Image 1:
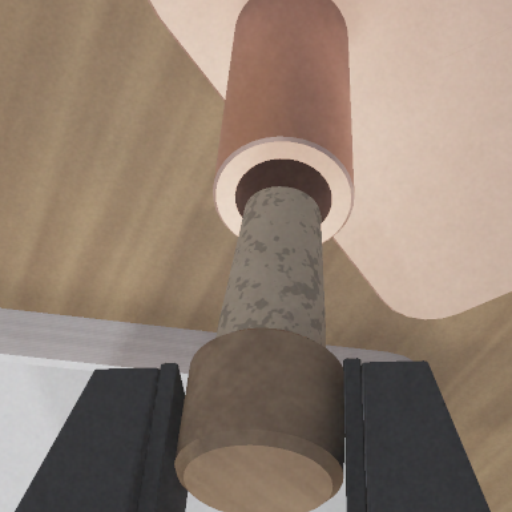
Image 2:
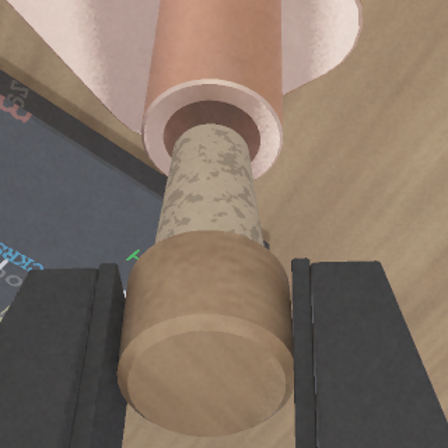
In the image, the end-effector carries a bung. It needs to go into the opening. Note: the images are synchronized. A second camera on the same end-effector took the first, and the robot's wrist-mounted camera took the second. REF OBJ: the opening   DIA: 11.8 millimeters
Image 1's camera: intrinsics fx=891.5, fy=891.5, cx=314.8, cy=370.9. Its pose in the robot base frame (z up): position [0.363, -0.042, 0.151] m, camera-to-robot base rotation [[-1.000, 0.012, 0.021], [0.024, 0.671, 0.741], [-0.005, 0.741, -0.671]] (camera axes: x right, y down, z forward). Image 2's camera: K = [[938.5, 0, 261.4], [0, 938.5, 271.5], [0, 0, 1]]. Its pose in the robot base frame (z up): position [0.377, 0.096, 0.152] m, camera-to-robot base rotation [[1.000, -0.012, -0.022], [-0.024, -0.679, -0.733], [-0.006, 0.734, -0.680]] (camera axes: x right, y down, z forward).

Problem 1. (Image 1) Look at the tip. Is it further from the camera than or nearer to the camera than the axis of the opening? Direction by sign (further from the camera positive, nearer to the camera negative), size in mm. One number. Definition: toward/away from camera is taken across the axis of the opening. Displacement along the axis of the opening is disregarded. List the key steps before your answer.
Image 1: tip at (282, 215), opening at (283, 199)
Image 2: tip at (211, 156), opening at (211, 139)
Let g be the gap along the axis, d the offset away from image 1's camera, and s the offset to the right in image 1
s ≈ 0.0 mm
In image 1 it looks 1.8 mm out along the axis: 0.6 g + 0.8 d = 1.8
In image 2 it looks 2.0 mm out along the axis: 0.63 g - 0.77 d + 0.02 s = 2.0
Solving: g = 3.1 mm, d = -0.1 mm
Answer: -0.1

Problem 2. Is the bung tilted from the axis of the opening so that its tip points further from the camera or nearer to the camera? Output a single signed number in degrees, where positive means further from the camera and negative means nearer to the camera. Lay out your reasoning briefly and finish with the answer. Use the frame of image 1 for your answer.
Tip at (282, 215)
30 mm back along its center line: (263, 428)
If it were straight, that would be at (273, 410)
The difference has a component of 20.4 px further from the camera
At about 6.47 px/mm, that's 20.4 / 6.47 = 3.2 mm
Its tail end leans asin(3.2 / 30) = 6° that way, so its tip points nearer to the camera
Answer: -6

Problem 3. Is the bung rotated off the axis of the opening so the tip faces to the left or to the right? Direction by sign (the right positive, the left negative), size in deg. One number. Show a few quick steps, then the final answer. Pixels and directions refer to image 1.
Tip at (282, 215)
30 mm back along its center line: (263, 428)
If it were straight, that would be at (273, 410)
The difference has a component of 9.2 px to the left
At about 10.27 px/mm, that's 9.2 / 10.27 = 0.9 mm
Its tail end leans asin(0.9 / 30) = 2° that way, so its tip points to the right
Answer: 2

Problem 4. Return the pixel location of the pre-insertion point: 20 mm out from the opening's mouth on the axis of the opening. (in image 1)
(278, 315)

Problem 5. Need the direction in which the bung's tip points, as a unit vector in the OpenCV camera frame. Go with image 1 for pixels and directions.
[0.04, -0.81, 0.59]

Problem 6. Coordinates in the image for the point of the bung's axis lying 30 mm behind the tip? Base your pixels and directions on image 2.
(207, 337)

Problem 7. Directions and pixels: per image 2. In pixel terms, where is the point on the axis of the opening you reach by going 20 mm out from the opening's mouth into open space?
(204, 260)

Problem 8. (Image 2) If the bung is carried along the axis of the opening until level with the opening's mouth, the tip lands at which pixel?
(212, 140)

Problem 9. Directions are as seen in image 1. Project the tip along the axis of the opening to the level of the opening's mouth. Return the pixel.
(283, 199)
